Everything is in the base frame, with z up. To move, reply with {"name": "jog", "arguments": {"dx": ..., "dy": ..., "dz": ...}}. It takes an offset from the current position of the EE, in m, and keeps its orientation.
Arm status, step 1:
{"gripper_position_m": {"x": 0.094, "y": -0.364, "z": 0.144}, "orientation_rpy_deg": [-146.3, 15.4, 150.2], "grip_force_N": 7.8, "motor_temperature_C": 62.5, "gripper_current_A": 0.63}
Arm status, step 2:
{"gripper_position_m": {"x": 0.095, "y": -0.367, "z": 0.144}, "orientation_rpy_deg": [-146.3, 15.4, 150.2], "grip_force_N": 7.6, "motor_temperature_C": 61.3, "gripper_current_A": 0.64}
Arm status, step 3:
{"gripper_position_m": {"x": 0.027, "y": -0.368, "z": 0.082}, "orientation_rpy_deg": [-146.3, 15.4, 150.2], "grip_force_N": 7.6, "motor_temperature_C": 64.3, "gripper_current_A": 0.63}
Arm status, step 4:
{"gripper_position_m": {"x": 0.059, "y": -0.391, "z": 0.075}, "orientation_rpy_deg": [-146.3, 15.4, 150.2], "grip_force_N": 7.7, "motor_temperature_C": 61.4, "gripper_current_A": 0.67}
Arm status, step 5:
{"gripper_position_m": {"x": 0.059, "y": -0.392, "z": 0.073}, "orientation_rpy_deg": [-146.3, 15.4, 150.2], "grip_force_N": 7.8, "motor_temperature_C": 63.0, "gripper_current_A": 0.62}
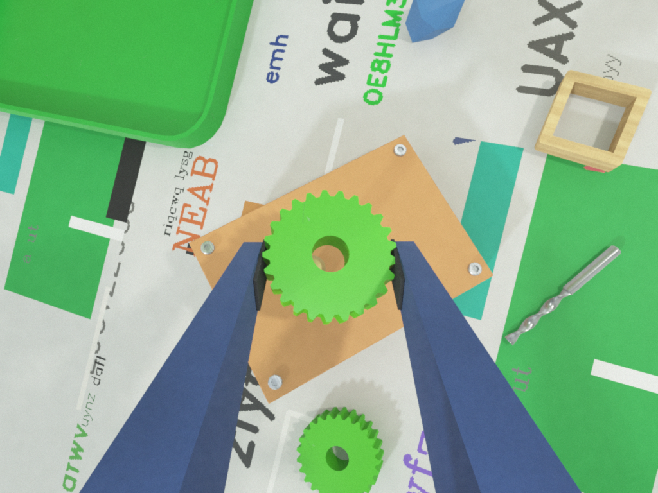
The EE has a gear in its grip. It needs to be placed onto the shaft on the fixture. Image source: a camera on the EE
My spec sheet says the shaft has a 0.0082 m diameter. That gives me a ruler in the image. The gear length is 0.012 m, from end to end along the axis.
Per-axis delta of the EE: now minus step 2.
{"x": -0.036, "y": -0.025, "z": -0.071}

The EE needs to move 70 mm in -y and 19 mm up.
{"name": "jog", "arguments": {"dx": 0.000, "dy": -0.070, "dz": 0.019}}

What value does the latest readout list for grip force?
7.8 N
